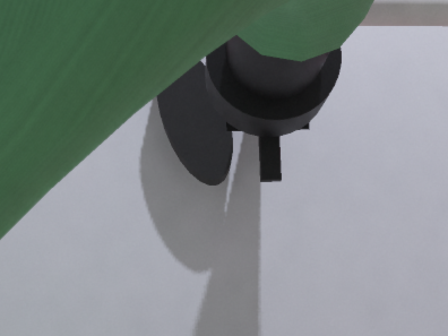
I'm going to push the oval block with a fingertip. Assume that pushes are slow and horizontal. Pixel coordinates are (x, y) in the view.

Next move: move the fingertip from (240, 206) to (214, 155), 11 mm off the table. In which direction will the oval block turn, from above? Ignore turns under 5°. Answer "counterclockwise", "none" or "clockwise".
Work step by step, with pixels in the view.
In the view, it goes mostly up.
The center of mass is at (193, 115).
The push's line passes through the center of mass.
Pushing up, through the center of mass, slides it with almost no turn.
Answer: none
